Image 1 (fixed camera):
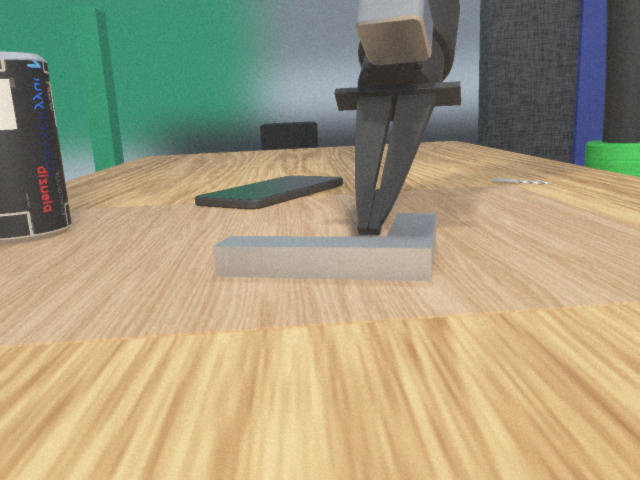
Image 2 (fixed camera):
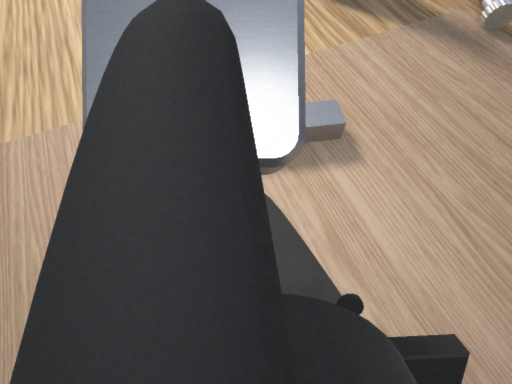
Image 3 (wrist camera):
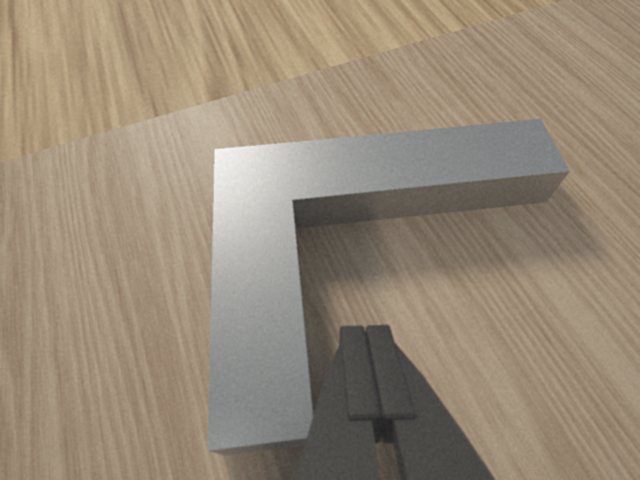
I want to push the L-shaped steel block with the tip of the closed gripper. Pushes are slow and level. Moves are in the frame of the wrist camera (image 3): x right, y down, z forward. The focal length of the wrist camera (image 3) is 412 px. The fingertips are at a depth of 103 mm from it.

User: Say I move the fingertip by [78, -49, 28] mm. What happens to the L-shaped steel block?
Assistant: It slides along with almost no turn.
